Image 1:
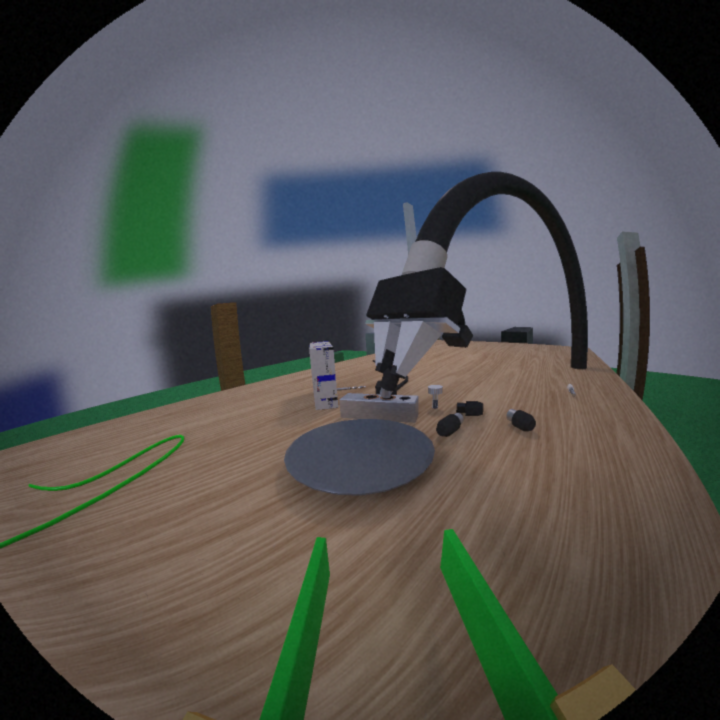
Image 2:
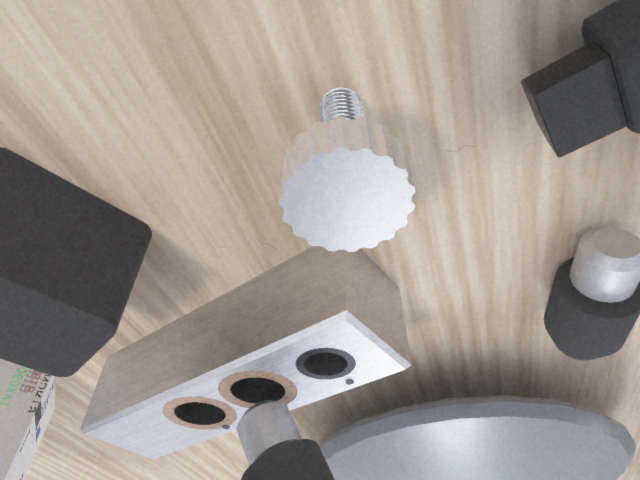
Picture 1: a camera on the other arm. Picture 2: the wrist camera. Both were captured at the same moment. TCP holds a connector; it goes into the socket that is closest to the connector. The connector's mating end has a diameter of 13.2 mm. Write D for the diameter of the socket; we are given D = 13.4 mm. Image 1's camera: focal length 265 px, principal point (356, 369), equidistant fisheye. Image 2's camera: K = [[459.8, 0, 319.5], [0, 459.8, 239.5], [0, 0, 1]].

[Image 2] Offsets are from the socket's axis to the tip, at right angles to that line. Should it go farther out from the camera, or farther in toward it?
Farther in toward the camera, 5 mm.

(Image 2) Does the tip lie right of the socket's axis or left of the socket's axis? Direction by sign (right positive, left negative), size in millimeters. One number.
1

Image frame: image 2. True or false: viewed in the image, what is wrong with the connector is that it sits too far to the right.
True

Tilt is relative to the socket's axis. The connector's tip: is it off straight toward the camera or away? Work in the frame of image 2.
Away, by 7°.

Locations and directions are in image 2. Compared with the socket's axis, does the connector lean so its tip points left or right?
left

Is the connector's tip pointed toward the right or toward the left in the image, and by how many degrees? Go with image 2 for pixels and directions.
Toward the left, 24°

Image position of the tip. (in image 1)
(384, 396)

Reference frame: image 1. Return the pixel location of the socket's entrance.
(387, 397)

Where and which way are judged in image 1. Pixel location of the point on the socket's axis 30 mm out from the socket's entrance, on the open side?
(386, 372)

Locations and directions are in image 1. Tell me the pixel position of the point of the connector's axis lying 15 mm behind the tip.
(388, 385)

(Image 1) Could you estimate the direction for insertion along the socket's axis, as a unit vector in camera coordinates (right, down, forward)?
[0.07, 0.98, 0.19]

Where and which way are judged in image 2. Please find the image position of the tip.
(260, 412)

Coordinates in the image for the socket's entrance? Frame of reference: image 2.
(257, 391)

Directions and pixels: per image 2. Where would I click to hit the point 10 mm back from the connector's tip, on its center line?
(274, 449)

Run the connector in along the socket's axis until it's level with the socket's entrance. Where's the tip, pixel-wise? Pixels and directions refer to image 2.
(261, 400)

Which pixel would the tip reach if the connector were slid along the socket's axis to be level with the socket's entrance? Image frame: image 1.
(384, 398)

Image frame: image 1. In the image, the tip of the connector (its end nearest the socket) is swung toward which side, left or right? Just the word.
left

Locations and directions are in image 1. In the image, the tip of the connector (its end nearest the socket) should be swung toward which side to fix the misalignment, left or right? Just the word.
right
